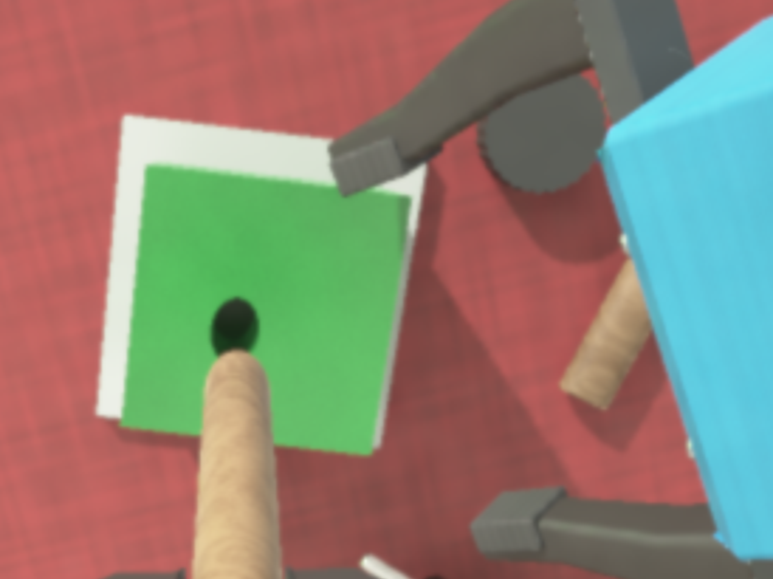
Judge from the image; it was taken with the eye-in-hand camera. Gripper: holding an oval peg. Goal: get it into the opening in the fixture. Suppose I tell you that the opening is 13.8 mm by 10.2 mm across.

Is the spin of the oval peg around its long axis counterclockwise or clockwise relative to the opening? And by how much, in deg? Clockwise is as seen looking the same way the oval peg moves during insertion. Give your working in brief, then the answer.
Across its tip, its midline runs from (208, 394) to (266, 393)
Matched to the opening, that would run from (209, 390) to (266, 396)
So it's rolled about 8° counterclockwise
Final answer: Counterclockwise, 8°

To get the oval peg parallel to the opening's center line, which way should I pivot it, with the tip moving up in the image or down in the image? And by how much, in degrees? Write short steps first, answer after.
Tip at (237, 393)
50 mm back along its center line: (237, 541)
If it were straight, that would be at (240, 471)
The difference has a component of 71.9 px down in the image
At about 8.44 px/mm, that's 71.9 / 8.44 = 8.5 mm
Its back end leans asin(8.5 / 50) = 10° that way, so its tip points up in the image
Final answer: Down, 10°

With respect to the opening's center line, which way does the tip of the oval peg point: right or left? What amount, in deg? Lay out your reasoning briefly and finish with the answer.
Tip at (237, 393)
50 mm back along its center line: (237, 541)
If it were straight, that would be at (240, 471)
The difference has a component of 2.2 px left
At about 8.7 px/mm, that's 2.2 / 8.7 = 0.3 mm
Its back end leans asin(0.3 / 50) = 0° that way
Final answer: 0°

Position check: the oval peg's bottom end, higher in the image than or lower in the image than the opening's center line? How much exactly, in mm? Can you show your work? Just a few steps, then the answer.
Tip at (237, 393), opening at (234, 331)
Gap along the axis ≈ 76.4 mm
Pushed straight in, it lands at (235, 327)
Its miss has a component of 3.6 px up in the image
Scale that way ≈ 4.96 px/mm
Offset = 3.6 / 4.96 = 0.7 mm
Final answer: Higher, 0.7 mm
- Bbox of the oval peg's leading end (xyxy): [208, 354, 266, 431]
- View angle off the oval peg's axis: 20°
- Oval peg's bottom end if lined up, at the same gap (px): (237, 398)
